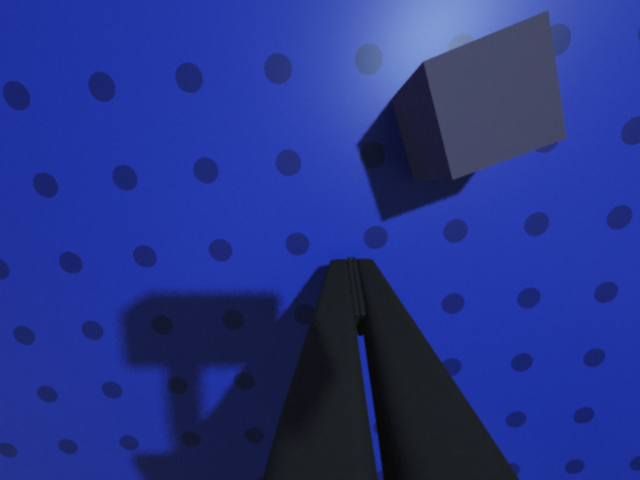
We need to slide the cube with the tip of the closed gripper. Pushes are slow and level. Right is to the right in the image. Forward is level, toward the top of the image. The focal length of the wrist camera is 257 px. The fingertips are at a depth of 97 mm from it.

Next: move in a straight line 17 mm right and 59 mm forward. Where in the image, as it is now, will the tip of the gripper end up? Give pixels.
(407, 96)

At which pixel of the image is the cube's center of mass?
(464, 115)

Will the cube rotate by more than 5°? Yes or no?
Yes
